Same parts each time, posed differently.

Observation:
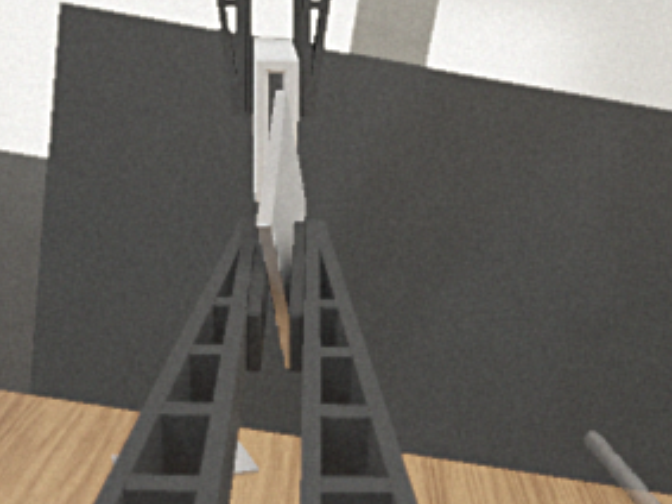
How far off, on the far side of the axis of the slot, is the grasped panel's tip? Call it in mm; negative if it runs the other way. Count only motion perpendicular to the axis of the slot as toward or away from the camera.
+1.6

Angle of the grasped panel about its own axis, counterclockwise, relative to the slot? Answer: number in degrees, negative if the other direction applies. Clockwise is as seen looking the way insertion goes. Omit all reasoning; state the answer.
+10

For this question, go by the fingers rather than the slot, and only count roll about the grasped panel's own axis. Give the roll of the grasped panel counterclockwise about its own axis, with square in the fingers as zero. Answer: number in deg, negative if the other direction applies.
+10

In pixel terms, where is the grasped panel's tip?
[291, 146]

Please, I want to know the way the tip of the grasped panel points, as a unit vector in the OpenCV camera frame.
[-0.04, -0.47, 0.88]

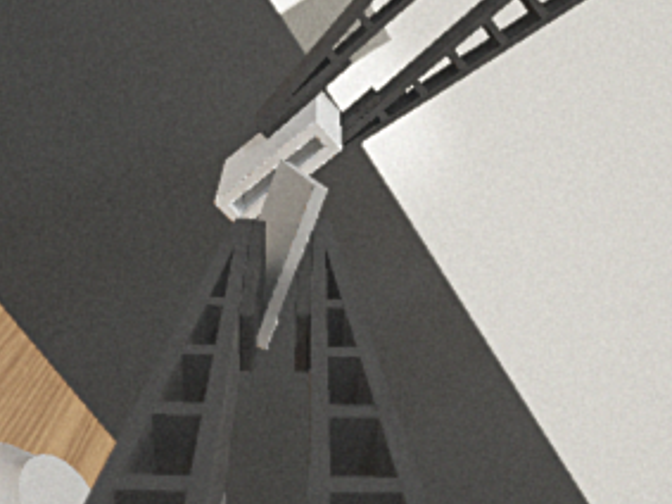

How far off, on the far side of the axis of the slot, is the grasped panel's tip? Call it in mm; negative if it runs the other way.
+2.2

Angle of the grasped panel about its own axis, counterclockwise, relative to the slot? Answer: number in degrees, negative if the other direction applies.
+27

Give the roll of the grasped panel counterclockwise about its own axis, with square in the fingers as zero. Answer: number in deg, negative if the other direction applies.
-19

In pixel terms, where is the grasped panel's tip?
[264, 214]

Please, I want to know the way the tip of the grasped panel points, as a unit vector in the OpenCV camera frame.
[-0.16, -0.16, 0.97]

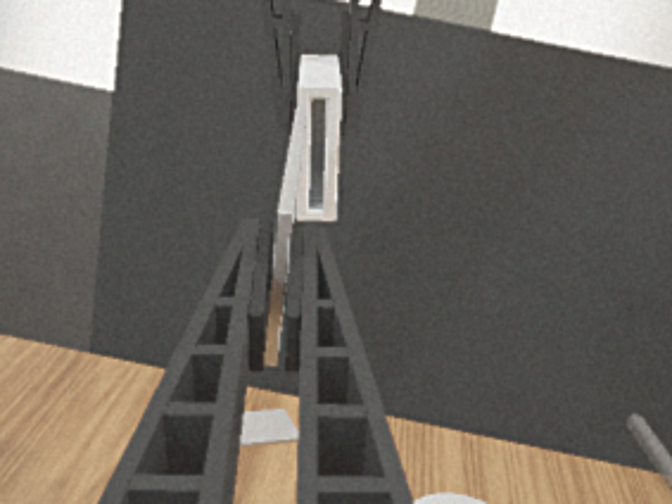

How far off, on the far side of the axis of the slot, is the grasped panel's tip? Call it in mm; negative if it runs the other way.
-1.2

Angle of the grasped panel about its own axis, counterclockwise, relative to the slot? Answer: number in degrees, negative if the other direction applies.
-5

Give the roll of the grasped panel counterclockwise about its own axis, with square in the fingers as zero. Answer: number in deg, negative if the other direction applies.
-5

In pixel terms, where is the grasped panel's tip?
[295, 164]

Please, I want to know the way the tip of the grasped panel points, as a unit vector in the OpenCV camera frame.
[-0.02, -0.39, 0.92]

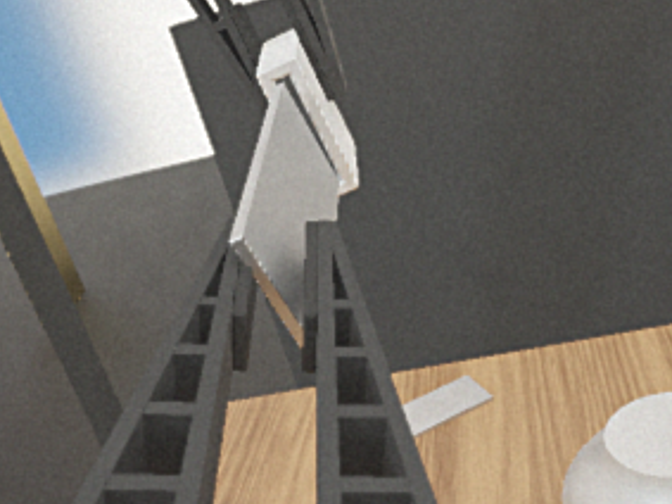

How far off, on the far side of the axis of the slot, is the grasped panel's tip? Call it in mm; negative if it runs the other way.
-0.5

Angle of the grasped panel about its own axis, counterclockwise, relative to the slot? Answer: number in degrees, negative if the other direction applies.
+2

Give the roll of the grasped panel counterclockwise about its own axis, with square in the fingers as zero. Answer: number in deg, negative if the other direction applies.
+30

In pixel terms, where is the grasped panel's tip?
[307, 135]

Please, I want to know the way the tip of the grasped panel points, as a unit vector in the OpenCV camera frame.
[0.02, -0.52, 0.85]

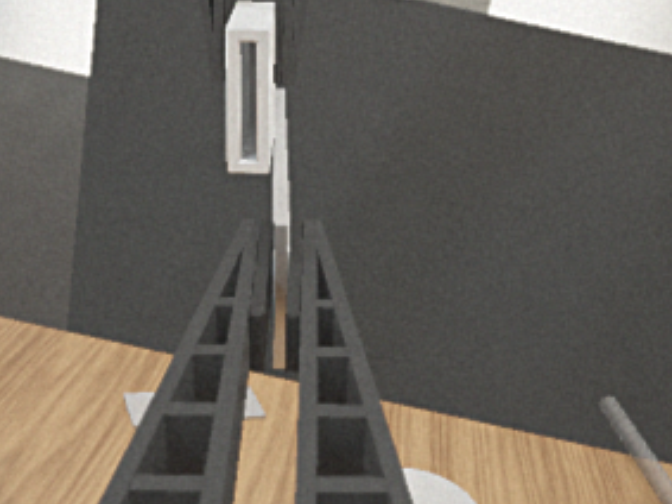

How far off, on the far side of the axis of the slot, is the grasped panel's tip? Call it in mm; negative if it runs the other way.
+6.3

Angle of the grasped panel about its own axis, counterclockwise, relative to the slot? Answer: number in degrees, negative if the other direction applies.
+1

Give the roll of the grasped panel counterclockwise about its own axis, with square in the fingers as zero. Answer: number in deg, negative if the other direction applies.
0

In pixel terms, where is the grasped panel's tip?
[278, 146]

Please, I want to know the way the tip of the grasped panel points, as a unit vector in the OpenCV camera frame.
[-0.08, -0.47, 0.88]
